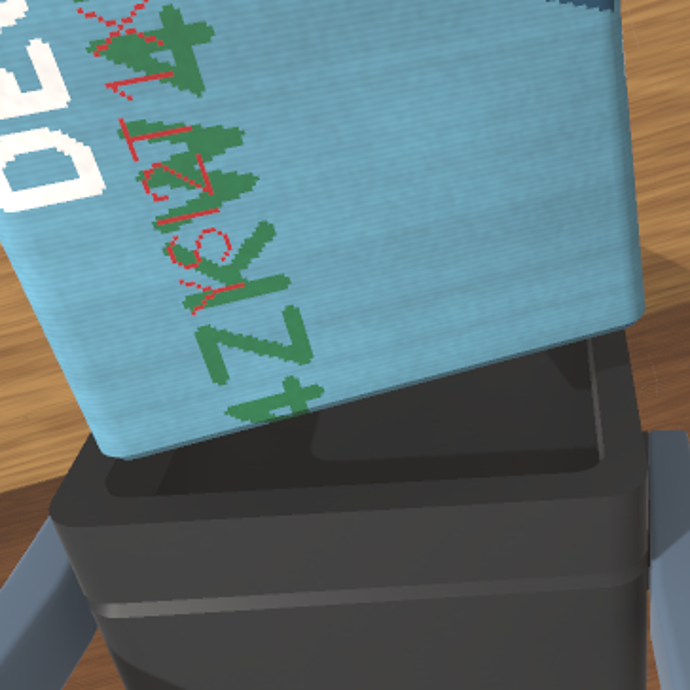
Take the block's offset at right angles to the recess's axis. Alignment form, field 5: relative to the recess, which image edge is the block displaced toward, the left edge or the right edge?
Left edge

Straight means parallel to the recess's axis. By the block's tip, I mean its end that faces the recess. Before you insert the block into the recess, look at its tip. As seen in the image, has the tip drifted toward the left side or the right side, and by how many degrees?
The right side, 4 degrees

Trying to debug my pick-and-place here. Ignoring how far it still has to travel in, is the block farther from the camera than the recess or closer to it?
Closer

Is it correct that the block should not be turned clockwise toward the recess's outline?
No
